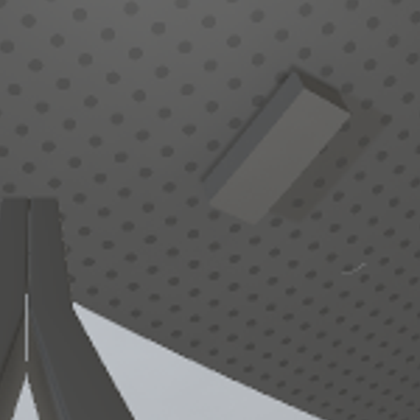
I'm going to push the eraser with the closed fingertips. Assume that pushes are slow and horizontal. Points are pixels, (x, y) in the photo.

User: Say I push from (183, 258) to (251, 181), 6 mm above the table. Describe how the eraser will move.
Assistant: It slides along with almost no turn.
